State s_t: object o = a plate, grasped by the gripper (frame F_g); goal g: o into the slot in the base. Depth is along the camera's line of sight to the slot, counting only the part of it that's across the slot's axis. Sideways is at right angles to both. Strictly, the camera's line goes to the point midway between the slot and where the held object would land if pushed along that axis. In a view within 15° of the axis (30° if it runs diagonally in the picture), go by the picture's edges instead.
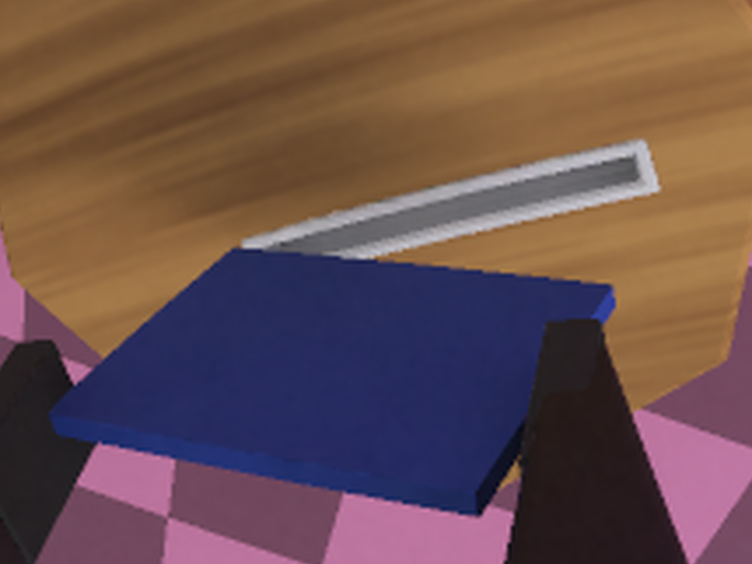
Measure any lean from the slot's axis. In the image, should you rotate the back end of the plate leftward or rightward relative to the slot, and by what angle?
Rightward, 15°
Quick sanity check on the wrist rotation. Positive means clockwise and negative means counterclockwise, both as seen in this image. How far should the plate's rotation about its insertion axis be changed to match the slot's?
-12°
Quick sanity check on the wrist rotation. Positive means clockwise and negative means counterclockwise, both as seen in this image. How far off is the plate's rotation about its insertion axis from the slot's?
12°
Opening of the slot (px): (437, 215)
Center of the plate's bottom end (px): (409, 273)
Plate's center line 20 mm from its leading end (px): (341, 343)
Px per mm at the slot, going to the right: 6.3
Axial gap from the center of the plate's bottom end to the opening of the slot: 15 mm
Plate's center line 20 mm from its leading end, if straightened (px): (377, 357)
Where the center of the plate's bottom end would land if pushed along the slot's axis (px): (430, 220)
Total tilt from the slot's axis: 15°
